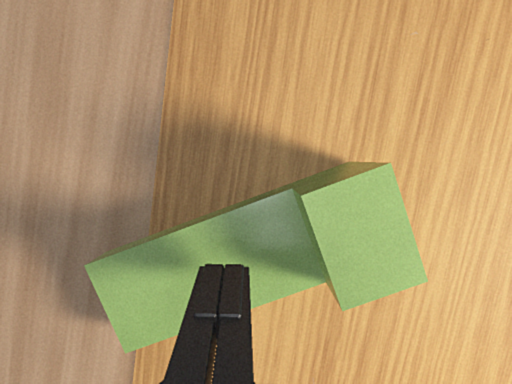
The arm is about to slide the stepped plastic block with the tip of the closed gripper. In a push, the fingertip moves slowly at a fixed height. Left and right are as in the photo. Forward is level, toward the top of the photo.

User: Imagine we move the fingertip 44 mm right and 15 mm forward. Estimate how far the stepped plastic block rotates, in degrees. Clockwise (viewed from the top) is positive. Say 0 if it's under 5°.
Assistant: 0

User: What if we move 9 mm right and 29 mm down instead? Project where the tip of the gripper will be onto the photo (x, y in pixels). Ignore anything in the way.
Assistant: [251, 251]
